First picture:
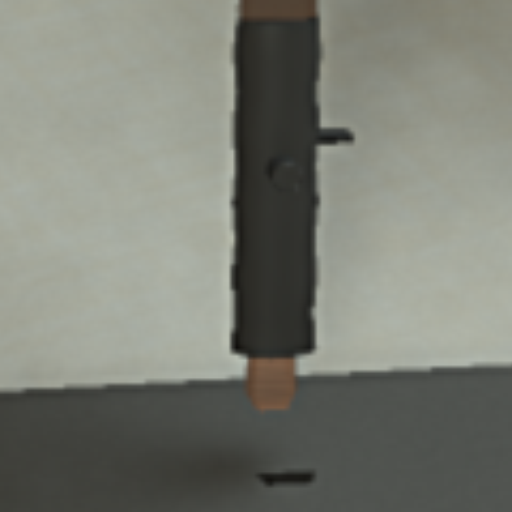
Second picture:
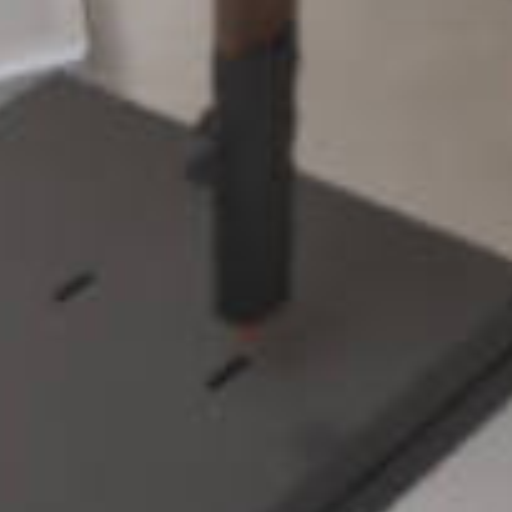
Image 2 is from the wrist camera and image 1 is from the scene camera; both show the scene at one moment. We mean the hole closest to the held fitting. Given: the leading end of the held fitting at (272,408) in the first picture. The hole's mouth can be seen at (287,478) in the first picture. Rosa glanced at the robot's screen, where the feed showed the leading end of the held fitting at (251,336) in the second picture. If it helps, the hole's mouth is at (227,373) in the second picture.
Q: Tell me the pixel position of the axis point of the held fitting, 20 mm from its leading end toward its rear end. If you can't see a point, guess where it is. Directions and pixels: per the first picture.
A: (275,167)
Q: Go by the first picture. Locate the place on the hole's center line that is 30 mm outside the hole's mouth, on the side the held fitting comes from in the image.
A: (309,164)
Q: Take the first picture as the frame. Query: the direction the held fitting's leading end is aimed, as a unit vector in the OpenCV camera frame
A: [-0.01, 0.97, 0.26]
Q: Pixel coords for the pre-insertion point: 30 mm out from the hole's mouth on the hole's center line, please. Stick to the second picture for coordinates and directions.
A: (143,56)
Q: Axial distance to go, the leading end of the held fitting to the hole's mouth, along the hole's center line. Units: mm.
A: 5 mm
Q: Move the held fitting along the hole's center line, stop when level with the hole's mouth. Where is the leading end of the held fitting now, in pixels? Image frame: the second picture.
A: (263,381)
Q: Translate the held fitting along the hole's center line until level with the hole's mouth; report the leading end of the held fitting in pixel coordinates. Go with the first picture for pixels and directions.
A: (269,453)
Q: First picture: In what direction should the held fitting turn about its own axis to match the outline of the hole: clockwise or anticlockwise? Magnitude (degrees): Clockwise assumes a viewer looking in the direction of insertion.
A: Unclear from this view: probably between 22 degrees clockwise and 8 degrees anticlockwise. A closer look or another angle would help.
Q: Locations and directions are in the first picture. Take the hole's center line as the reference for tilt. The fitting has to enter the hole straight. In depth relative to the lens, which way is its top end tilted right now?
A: Away from the lens
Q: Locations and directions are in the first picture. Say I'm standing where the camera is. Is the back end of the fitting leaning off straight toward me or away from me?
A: Away
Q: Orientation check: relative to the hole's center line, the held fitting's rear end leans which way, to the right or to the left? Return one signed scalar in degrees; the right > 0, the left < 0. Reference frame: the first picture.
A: -3
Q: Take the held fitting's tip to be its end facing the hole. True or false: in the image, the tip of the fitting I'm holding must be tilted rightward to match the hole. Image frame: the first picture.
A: False
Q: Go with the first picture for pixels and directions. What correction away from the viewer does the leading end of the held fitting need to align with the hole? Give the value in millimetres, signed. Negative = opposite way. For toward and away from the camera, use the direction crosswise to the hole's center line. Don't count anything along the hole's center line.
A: -3
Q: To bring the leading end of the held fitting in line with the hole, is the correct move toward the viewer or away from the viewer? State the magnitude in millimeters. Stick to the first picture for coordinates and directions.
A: 3 mm toward
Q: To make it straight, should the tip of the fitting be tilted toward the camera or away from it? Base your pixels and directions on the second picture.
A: The tip should be tilted 15° toward the camera.
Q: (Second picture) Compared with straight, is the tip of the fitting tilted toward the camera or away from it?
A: The tip is tilted 15° away from the camera.
